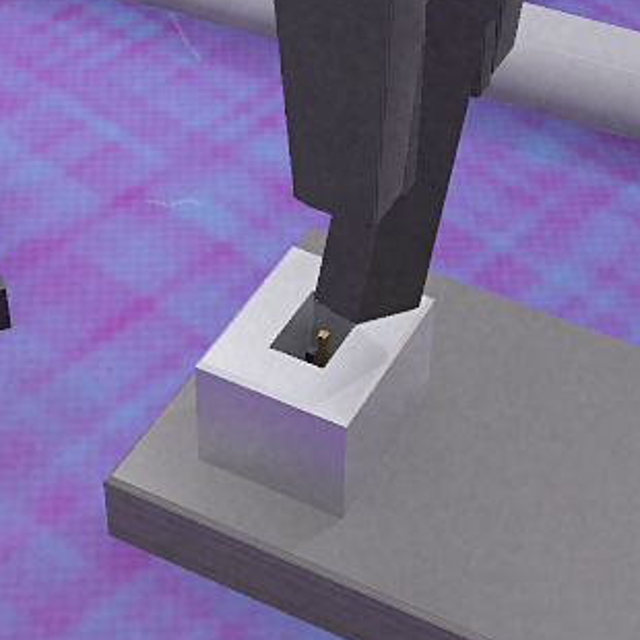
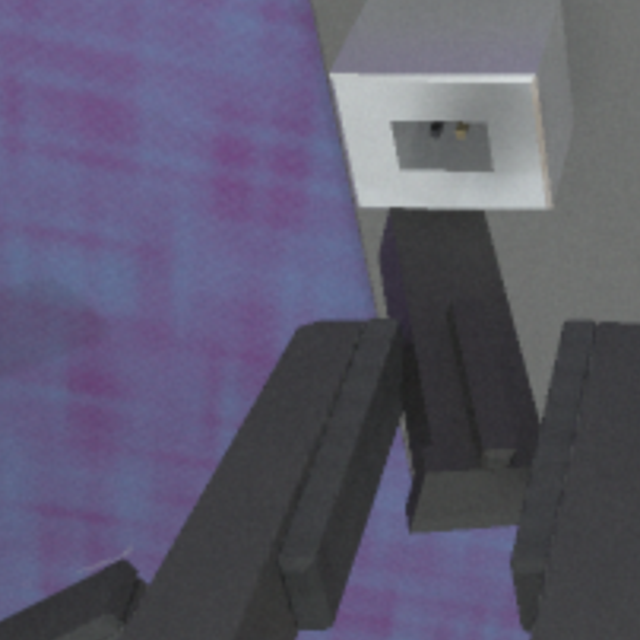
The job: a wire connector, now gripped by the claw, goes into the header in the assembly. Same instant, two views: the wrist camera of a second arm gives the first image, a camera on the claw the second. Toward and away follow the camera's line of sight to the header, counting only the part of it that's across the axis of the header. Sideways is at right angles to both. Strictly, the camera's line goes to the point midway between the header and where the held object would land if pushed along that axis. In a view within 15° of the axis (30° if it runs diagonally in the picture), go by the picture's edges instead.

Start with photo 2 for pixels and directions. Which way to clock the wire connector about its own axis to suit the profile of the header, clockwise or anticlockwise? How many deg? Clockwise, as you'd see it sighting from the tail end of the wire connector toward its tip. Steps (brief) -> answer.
Across its tip, its midline runs from [383, 229] to [477, 230]
Matched to the header, that would run from [382, 241] to [477, 218]
So it's rolled about 19° clockwise
So: 19° anticlockwise
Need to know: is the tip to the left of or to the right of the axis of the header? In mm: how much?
1.3 mm right
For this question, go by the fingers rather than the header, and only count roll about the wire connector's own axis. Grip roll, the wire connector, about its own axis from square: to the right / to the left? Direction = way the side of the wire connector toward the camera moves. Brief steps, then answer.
Across its tip, its midline runs from [383, 229] to [477, 230]
Square in the fingers, that would run from [382, 241] to [477, 218]
So it's rolled about 19° to the right
So: Right
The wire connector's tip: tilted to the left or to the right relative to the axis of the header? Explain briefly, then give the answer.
Tip at [430, 230]
20 mm back along its center line: [474, 433]
If it were straight, that would be at [352, 449]
The difference has a component of 108.7 px to the right
At about 15.95 px/mm, that's 108.7 / 15.95 = 6.8 mm
Its tail end leans asin(6.8 / 20) = 20° that way, so its tip points to the left
So: Left
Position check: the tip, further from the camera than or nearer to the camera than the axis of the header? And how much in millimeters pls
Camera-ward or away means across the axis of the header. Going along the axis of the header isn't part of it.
4.0 mm further
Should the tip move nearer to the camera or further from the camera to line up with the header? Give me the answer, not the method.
Nearer
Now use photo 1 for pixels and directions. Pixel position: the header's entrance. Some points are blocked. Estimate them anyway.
[318, 328]
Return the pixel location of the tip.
[366, 306]
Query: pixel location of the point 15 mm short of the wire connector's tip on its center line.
[408, 120]
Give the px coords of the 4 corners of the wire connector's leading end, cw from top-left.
[312, 302], [376, 286], [418, 311], [355, 328]
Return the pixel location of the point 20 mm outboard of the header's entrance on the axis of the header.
[323, 126]
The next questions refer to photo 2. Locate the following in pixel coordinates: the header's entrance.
[442, 146]
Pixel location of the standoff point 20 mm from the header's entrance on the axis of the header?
[368, 346]
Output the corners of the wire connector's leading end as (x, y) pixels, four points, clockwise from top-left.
[389, 204], [483, 206], [470, 254], [377, 253]
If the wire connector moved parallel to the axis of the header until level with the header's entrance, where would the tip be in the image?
[445, 188]
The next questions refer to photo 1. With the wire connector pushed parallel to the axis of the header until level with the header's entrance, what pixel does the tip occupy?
[364, 349]
